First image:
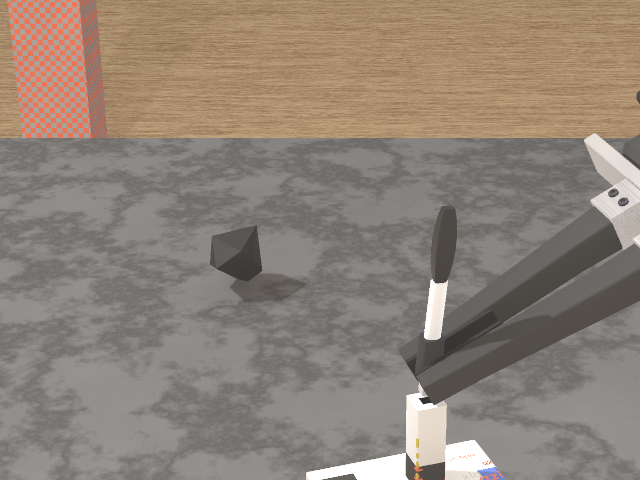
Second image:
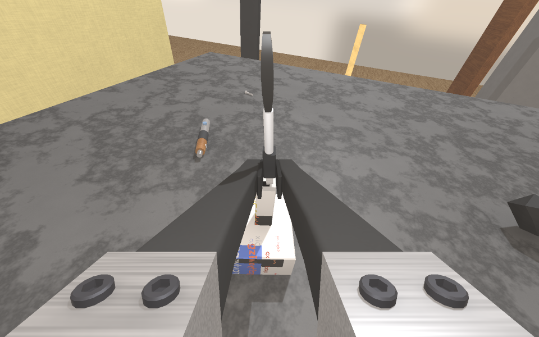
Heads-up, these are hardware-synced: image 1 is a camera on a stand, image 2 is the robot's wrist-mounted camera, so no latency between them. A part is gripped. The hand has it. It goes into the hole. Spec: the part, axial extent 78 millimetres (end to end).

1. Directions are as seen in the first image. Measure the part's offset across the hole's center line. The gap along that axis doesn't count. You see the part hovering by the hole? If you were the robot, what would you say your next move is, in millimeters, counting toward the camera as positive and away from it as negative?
+2 mm
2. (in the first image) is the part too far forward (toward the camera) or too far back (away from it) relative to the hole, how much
too far back, 2 mm
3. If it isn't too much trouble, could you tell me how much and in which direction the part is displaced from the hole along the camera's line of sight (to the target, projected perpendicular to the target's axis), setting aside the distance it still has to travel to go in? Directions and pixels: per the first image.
2 mm away from the camera
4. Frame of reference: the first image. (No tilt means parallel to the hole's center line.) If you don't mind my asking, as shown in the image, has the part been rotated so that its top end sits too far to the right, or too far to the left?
Its top end sits 5° too far to the right.
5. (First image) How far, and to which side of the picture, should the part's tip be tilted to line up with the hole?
5° to the right
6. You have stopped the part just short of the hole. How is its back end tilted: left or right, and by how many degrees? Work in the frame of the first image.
Right, 5°
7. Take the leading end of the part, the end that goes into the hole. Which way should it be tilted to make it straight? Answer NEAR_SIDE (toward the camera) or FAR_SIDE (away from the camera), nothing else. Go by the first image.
NEAR_SIDE
